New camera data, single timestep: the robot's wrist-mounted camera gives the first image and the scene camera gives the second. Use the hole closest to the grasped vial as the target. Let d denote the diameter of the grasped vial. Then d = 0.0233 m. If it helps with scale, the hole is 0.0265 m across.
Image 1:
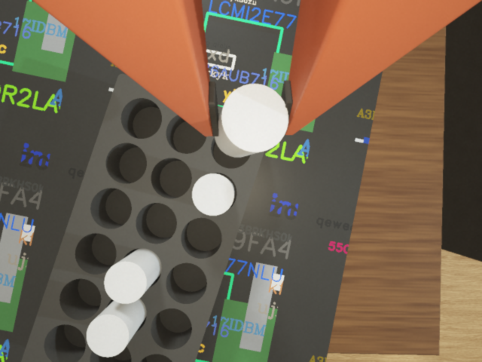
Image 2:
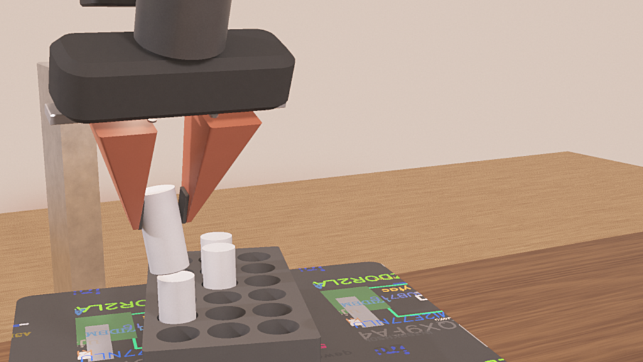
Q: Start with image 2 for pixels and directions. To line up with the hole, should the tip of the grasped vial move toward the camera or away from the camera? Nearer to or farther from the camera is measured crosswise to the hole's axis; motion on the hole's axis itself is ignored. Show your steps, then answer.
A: Tip at (170, 269), hole at (178, 334)
Gap along the axis ≈ 42.2 mm
Pushed straight in, it lands at (173, 336)
Its miss has a component of 1.8 px toward the camera
Scale that way ≈ 0.61 px/mm
Offset = 1.8 / 0.61 = 3.0 mm
Final answer: away
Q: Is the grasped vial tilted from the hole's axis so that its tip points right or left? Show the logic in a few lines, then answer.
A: Tip at (170, 269)
30 mm back along its center line: (160, 221)
If it were straight, that would be at (167, 220)
The difference has a component of 7.0 px left
At about 1.73 px/mm, that's 7.0 / 1.73 = 4.0 mm
Its top leans asin(4.0 / 30) = 8° that way, so its tip points right
Final answer: right
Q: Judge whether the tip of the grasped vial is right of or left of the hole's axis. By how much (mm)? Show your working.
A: Tip at (170, 269), hole at (178, 334)
Gap along the axis ≈ 42.2 mm
Pushed straight in, it lands at (173, 336)
Its miss has a component of 5.0 px left
Scale that way ≈ 1.67 px/mm
Offset = 5.0 / 1.67 = 3.0 mm
Final answer: left, 3.0 mm
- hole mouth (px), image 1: (231, 148)
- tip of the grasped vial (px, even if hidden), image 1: (237, 134)
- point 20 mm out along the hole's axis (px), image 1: (230, 144)
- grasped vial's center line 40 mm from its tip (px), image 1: (250, 122)
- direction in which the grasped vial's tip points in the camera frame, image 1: [-0.14, -0.04, 0.99]
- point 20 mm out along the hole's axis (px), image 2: (176, 302)
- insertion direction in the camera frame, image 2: [0.01, 0.98, 0.20]
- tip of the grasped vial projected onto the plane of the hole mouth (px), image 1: (237, 145)
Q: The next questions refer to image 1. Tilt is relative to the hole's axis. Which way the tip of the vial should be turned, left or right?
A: It should be turned to the right.
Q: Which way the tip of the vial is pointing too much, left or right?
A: It points too much to the left.
